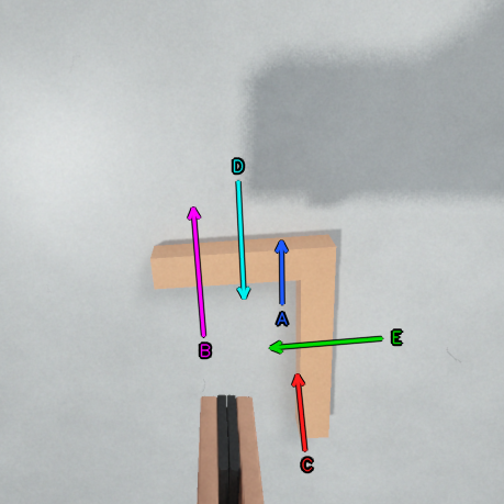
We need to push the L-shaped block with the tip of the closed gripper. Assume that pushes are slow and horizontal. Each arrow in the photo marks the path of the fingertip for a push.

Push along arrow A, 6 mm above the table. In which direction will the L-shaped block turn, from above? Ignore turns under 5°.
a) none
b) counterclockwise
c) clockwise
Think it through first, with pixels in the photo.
The push goes from (282, 303) to (281, 242).
In the photo, it goes mostly up.
The center of mass is at (282, 314).
The push's line passes through the center of mass.
Pushing up, through the center of mass, slides it with almost no turn.
Answer: a
